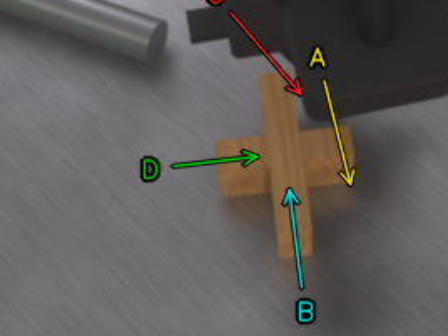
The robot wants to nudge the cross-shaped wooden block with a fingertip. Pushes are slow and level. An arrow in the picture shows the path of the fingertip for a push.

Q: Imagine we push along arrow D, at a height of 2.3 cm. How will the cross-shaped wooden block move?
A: It slides along with almost no turn.
